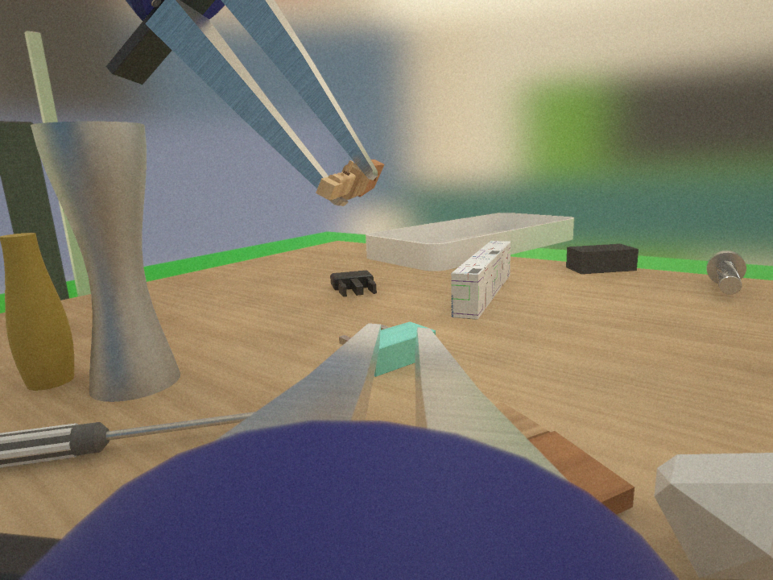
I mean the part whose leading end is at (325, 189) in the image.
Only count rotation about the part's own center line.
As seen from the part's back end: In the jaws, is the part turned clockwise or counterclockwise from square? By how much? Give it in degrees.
23.5° clockwise
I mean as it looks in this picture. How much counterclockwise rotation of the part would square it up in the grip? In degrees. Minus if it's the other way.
-23.5
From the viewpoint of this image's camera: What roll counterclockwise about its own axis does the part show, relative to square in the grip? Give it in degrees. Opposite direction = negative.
23.5
